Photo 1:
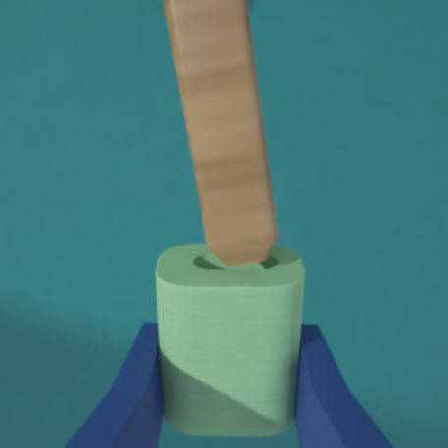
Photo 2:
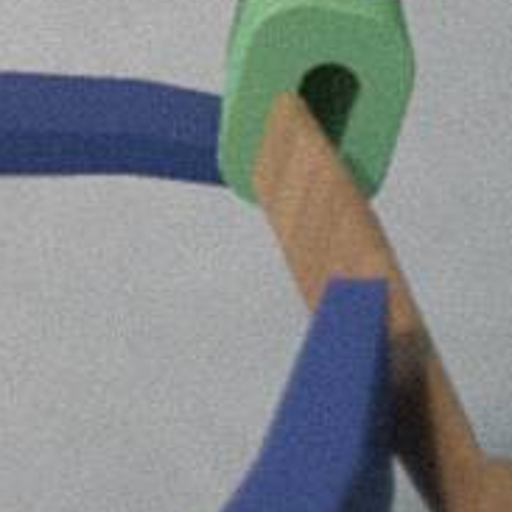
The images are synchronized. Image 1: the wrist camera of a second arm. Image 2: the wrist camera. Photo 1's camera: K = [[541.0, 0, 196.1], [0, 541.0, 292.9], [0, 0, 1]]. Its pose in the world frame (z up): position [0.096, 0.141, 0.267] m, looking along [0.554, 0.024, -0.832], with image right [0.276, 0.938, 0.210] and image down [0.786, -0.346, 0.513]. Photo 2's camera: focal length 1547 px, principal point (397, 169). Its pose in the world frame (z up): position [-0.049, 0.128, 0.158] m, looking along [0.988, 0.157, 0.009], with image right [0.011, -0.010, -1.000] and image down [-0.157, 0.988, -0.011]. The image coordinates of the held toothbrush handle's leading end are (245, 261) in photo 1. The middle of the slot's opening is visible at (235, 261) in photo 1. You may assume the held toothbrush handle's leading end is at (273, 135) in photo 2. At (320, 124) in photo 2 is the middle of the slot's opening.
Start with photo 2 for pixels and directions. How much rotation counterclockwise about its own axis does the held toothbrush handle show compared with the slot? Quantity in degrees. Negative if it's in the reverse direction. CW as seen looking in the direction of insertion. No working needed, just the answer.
-3
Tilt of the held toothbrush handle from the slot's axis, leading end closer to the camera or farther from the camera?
Farther
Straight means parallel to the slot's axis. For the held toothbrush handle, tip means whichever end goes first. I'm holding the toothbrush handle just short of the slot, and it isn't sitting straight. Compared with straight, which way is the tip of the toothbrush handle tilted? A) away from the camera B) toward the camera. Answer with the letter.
A
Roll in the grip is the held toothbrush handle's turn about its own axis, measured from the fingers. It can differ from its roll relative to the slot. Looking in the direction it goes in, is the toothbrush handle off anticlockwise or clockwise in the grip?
clockwise
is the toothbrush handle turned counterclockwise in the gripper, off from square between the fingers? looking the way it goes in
no
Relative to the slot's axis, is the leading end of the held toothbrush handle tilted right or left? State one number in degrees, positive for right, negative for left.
-9
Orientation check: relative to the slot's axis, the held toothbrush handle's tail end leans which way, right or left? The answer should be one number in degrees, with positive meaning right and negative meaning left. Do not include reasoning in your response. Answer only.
9
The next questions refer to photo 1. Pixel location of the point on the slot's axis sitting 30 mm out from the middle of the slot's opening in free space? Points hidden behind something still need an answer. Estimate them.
(236, 114)
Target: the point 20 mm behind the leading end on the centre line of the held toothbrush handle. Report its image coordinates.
(230, 161)
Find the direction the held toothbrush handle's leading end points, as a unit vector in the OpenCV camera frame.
[0.18, 0.92, 0.34]
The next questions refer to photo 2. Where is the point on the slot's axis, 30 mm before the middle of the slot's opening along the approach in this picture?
(327, 226)
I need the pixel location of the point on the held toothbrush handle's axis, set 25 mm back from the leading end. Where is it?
(304, 194)
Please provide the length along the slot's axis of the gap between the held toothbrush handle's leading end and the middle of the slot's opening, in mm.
2.4
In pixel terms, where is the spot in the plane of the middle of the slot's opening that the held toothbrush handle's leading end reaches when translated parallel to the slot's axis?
(273, 128)
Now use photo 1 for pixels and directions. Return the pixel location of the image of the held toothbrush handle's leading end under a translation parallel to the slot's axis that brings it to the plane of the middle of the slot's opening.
(245, 272)
